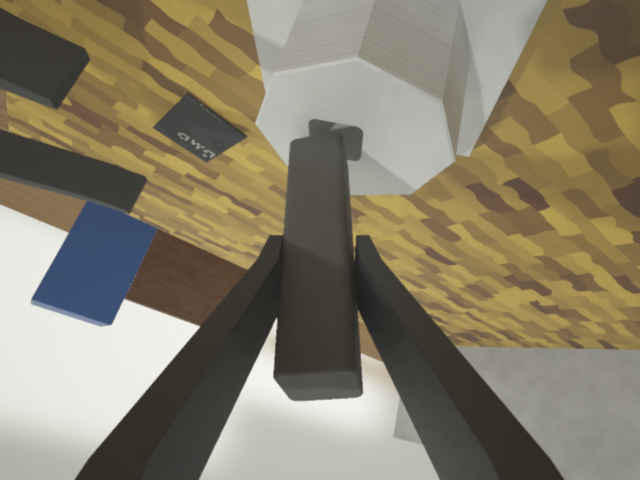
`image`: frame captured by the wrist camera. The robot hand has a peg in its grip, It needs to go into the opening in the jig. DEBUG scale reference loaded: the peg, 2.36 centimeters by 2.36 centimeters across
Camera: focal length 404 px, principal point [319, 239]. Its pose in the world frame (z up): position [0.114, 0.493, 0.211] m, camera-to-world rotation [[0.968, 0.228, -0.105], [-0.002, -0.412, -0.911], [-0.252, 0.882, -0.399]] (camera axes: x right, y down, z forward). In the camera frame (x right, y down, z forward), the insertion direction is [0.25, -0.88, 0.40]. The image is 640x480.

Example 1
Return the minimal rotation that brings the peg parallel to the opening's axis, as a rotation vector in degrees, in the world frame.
[15, -14, 0]
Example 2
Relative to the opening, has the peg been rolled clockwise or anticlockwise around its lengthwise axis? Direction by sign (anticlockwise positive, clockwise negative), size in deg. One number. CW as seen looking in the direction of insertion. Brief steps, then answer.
Across its tip, its midline runs from [295, 159] to [344, 152]
Matched to the opening, that would run from [295, 156] to [344, 156]
So it's rolled about 11° anticlockwise
=> +11
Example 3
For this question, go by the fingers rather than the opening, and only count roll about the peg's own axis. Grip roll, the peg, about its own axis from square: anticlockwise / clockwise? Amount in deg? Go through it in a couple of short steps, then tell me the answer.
Across its tip, its midline runs from [295, 159] to [344, 152]
Square in the fingers, that would run from [295, 156] to [344, 156]
So it's rolled about 11° anticlockwise
=> 11° anticlockwise
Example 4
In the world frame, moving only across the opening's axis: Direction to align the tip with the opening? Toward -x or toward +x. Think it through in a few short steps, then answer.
Move to the right ≈ 4.7 mm, along [0.99, -0.17, 0.00]
Move further from the camera ≈ -7.1 mm, along [-0.17, -0.99, 0.00]
x: 4.7 × 0.99 + -7.1 × -0.17 = 5.9 mm
=> +x
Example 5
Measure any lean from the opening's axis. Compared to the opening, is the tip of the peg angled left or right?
Left.
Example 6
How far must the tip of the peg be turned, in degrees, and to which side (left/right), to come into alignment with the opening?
11 degrees, right
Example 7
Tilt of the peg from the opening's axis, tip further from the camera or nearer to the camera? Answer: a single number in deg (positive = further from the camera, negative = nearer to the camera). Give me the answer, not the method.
+17
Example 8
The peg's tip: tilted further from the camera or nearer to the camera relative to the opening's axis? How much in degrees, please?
17° further
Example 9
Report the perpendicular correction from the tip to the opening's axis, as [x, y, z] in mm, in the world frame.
[5.8, 6.2, 0.0]
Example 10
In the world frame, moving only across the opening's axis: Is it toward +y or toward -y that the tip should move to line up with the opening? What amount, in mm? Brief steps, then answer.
Move to the right ≈ 4.7 mm, along [0.99, -0.17, 0.00]
Move further from the camera ≈ -7.1 mm, along [-0.17, -0.99, 0.00]
y: 4.7 × -0.17 + -7.1 × -0.99 = 6.2 mm
=> 6.2 mm +y
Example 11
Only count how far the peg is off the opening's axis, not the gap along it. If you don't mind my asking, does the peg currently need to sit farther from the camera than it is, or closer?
closer
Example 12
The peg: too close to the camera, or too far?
Too far
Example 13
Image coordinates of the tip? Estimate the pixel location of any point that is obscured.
[319, 156]
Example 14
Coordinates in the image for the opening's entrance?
[335, 141]
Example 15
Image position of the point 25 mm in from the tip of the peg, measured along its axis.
[319, 195]
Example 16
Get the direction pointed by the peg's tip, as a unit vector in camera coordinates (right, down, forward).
[0.00, -0.78, 0.63]
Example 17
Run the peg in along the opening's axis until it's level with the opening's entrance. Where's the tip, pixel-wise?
[322, 147]
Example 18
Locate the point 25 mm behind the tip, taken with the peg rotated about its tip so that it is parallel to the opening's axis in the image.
[305, 202]
